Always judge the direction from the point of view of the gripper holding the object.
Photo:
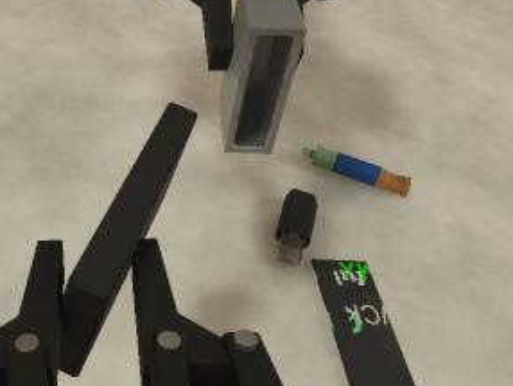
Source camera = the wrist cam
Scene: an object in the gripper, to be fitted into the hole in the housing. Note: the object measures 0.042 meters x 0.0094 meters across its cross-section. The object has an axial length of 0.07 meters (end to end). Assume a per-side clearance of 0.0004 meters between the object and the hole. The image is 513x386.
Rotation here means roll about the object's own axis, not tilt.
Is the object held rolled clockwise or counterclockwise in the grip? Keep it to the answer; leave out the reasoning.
Clockwise
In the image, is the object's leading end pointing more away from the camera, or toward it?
Away
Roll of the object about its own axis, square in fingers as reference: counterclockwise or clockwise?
Clockwise
